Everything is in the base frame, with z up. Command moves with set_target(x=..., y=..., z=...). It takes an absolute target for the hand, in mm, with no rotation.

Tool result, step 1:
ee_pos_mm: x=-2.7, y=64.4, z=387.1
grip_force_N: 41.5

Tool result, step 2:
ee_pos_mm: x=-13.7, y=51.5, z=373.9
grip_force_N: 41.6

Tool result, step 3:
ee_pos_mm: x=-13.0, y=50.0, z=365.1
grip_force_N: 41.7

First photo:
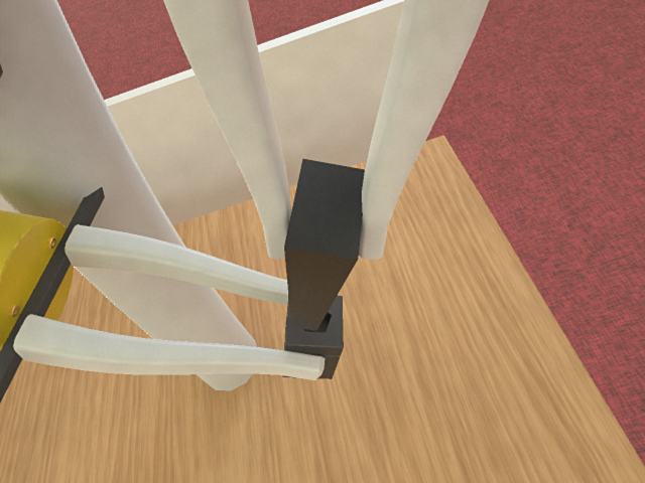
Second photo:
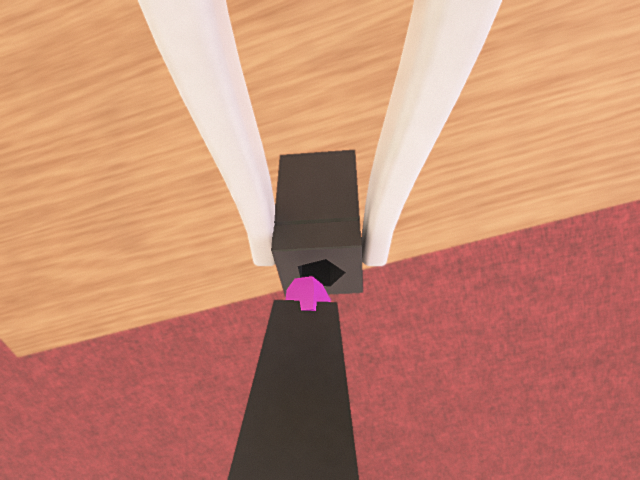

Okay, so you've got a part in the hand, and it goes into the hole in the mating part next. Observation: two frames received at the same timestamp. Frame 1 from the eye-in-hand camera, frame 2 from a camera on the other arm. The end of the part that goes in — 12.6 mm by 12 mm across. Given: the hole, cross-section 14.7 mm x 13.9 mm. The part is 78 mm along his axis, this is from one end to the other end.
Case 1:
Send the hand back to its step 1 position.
set_target(x=-2.7, y=64.4, z=387.1)
